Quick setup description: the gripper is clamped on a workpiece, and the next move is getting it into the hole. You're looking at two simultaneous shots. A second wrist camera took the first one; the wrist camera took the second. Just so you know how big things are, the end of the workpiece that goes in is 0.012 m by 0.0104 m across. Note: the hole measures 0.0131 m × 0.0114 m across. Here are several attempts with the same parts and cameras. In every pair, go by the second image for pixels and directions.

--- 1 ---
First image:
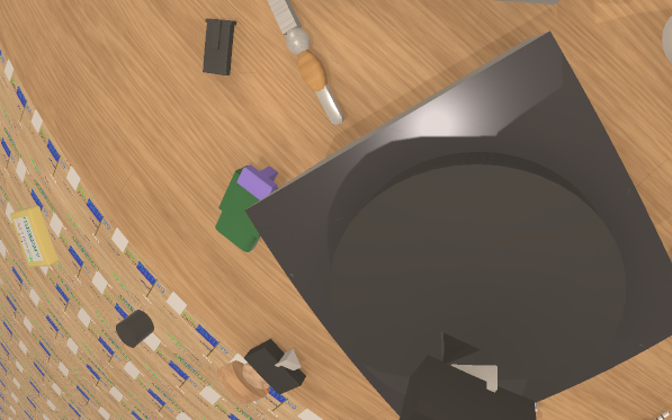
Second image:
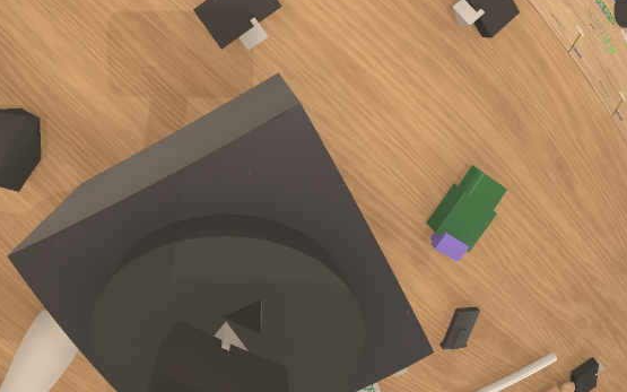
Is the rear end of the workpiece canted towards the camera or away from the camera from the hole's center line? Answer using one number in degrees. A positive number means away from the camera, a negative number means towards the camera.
0

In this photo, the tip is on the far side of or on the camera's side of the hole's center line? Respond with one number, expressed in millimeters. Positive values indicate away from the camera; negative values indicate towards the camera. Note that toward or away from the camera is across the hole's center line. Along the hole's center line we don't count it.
0

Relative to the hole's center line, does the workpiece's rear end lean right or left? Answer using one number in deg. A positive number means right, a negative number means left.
0
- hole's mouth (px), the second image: (248, 316)
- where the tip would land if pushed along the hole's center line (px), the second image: (227, 316)
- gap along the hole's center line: 11 mm

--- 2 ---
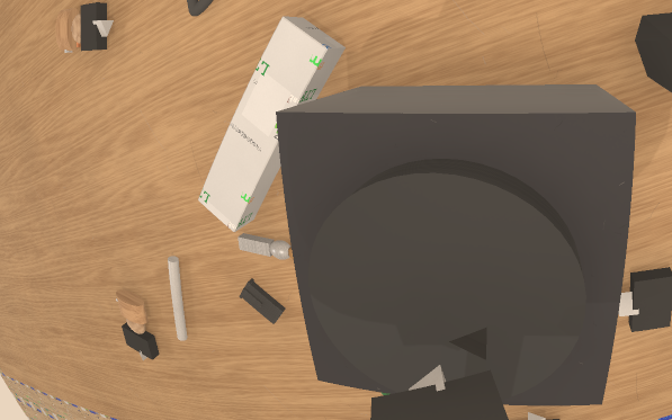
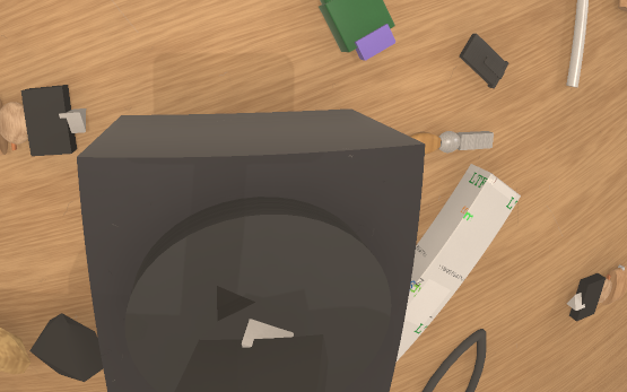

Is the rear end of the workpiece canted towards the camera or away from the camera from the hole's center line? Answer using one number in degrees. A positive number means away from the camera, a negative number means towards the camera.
+4

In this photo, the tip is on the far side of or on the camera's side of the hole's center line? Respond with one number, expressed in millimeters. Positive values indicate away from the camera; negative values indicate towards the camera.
0

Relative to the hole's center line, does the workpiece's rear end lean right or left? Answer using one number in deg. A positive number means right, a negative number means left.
-17
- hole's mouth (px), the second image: (230, 303)
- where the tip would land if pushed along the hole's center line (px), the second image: (259, 298)
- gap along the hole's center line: 18 mm

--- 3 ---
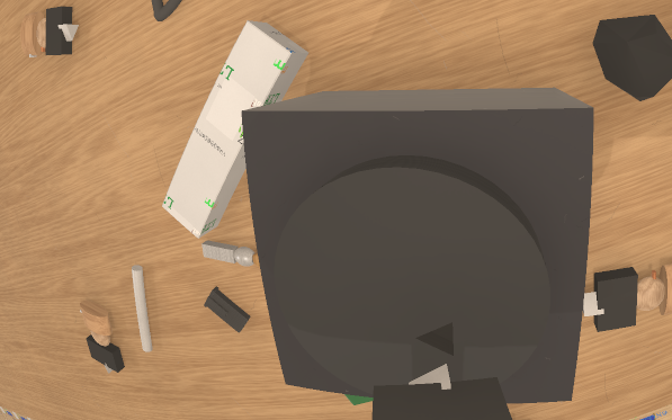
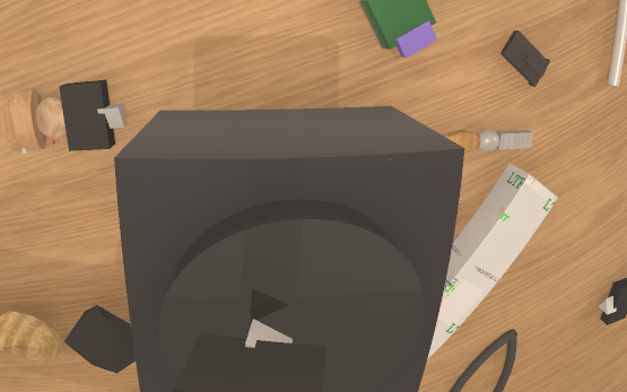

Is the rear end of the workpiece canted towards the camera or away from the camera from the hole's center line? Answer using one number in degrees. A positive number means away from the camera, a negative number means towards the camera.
+2

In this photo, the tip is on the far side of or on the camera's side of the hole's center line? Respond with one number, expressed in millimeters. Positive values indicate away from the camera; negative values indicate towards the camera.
-2

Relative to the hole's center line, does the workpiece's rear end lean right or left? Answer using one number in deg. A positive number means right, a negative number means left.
-11
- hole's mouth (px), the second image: (264, 305)
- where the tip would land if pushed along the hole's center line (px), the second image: (264, 300)
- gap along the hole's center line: 17 mm
